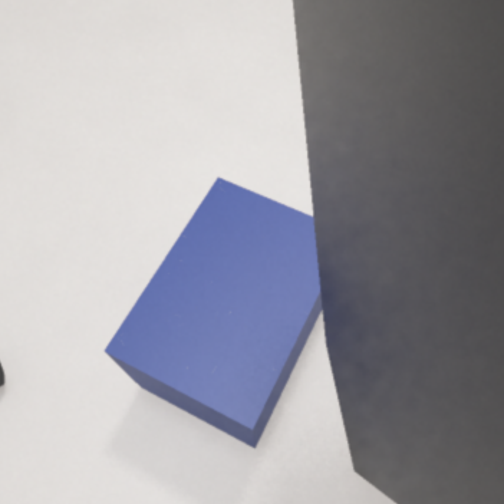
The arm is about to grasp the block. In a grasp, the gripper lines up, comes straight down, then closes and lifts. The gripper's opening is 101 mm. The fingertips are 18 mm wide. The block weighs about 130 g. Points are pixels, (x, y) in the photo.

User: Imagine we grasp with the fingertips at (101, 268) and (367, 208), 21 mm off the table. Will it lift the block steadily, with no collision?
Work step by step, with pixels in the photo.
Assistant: Way in: clear.
The fingers overlap it by 26 mm from their tips.
They meet a corner or a slope.
That's too steep for friction to hold.
Answer: No.
